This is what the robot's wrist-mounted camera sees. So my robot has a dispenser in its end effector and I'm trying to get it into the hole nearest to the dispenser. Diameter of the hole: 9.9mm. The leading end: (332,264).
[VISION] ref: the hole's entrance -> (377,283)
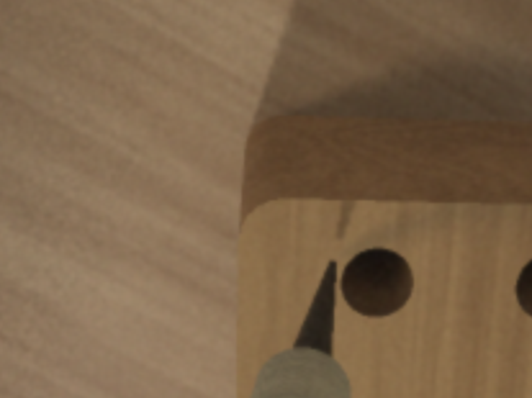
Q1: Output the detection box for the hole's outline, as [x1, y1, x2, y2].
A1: [340, 248, 413, 317]

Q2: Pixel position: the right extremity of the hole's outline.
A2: (413,276)

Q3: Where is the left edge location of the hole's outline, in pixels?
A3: (341,289)

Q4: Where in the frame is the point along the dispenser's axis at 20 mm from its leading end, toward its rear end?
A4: (320,315)

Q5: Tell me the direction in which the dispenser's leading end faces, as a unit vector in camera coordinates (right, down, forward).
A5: [0.11, -0.40, 0.91]

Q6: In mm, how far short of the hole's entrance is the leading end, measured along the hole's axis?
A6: 3.2 mm

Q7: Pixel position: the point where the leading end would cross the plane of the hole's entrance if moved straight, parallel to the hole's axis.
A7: (331,256)

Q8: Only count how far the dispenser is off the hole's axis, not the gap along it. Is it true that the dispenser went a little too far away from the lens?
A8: No

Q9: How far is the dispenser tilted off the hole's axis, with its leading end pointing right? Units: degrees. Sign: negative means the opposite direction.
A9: +6.3

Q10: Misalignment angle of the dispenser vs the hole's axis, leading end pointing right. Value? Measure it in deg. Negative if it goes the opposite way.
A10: +6.3
